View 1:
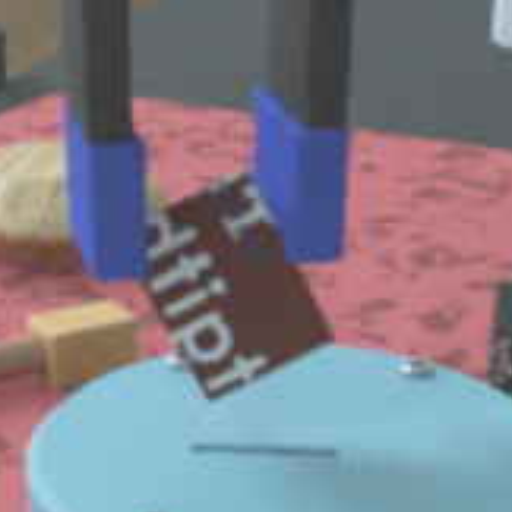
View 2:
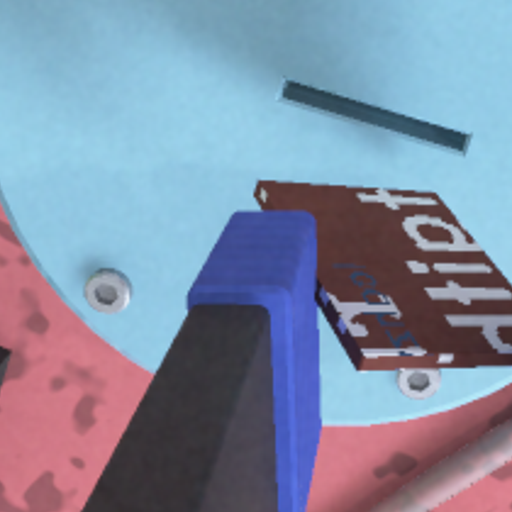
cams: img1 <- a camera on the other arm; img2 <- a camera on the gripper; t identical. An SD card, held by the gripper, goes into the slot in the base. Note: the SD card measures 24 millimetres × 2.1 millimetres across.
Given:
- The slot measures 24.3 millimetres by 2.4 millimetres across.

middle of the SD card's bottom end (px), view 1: (271,370)
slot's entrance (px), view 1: (265,449)
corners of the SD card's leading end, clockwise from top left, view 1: (210,399), (335,337), (335,341), (209,403)
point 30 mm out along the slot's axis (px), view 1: (271,280)
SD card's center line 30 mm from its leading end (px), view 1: (185,212)
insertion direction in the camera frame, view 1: [-0.02, 0.84, 0.54]
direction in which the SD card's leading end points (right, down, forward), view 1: [0.47, 0.81, 0.35]
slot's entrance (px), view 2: (374,116)
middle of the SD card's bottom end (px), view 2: (347,192)
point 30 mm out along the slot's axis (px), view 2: (354,192)
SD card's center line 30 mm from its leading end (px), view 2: (458,348)
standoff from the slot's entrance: 11.4 mm
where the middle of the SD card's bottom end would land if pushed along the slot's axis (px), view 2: (355,164)
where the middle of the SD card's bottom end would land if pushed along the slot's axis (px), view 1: (269,431)
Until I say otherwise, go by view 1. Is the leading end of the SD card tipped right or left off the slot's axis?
right
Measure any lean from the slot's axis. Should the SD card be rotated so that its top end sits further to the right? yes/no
yes
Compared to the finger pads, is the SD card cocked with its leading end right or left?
right
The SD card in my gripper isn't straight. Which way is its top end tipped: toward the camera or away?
Away from the camera.
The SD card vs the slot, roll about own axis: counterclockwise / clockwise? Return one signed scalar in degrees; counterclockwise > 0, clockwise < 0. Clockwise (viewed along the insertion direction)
0
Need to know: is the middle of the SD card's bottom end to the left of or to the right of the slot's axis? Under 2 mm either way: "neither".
neither
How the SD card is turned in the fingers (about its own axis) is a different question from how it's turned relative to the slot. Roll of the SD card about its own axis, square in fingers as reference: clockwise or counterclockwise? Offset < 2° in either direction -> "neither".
clockwise
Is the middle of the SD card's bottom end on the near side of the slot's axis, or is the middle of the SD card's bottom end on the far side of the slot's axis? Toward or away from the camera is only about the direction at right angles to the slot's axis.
far side
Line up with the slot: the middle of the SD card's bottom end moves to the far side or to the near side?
near side
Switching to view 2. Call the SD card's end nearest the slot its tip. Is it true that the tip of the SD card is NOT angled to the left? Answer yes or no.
no
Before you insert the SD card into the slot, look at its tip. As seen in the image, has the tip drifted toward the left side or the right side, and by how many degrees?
The left side, 30 degrees
